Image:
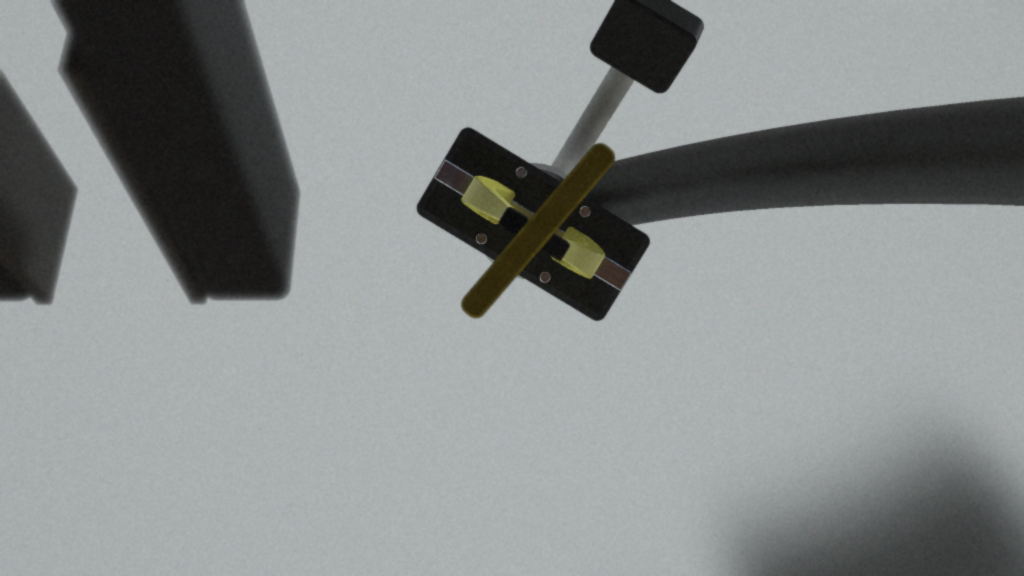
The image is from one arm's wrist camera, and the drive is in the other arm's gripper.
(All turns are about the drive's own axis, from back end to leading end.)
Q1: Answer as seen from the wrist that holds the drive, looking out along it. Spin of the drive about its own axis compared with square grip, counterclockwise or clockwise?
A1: counterclockwise
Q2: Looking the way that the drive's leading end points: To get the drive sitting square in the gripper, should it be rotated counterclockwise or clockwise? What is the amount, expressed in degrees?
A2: 9° clockwise
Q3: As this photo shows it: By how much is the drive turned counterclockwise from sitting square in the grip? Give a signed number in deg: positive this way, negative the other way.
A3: -9
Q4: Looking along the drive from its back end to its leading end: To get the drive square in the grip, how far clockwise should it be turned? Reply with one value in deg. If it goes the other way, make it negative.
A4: 9
